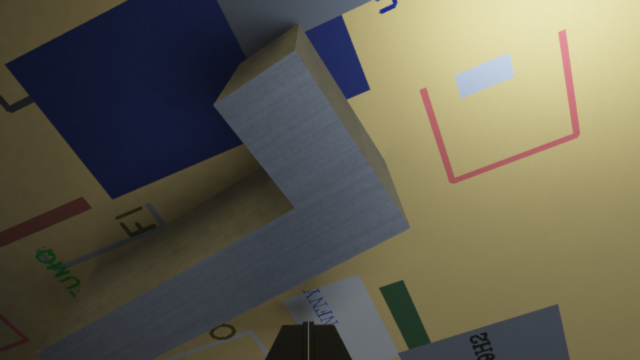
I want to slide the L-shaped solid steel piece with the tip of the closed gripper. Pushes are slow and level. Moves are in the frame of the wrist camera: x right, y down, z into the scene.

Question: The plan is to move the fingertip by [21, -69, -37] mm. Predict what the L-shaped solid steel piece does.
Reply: It slides, and turns counterclockwise by about 25° (seen from above).
